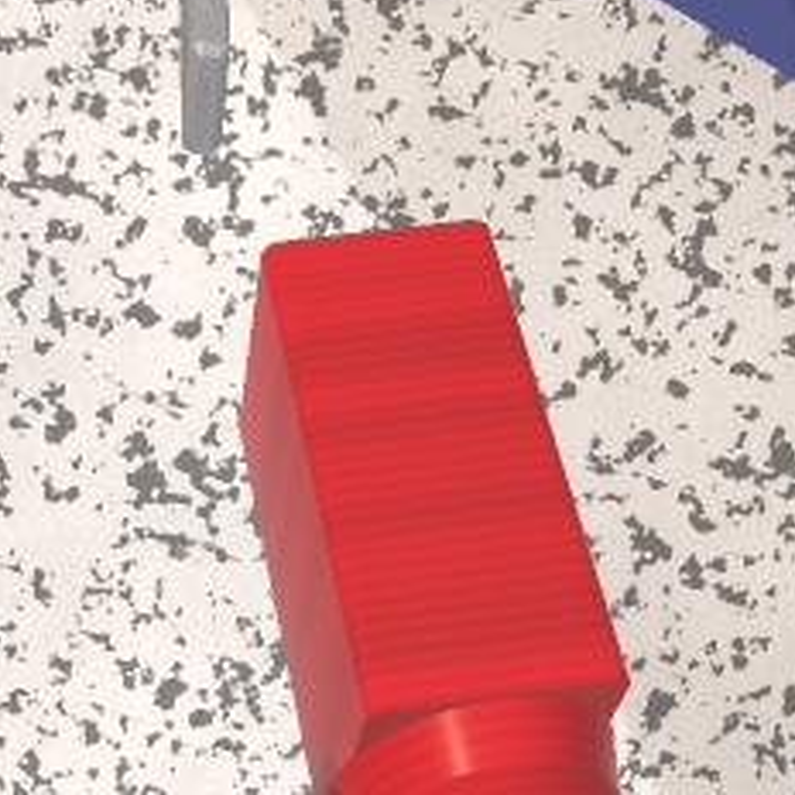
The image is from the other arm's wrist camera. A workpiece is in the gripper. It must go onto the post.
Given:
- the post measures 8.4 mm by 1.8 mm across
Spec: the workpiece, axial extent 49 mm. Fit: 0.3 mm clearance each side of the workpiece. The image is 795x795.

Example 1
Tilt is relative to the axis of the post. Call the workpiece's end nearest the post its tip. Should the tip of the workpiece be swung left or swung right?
It should be swung right.
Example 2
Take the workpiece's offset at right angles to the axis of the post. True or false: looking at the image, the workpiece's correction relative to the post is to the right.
False
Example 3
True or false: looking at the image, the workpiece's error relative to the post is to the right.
True
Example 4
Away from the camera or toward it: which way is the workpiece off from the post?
away
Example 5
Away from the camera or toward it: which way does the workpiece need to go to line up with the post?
toward
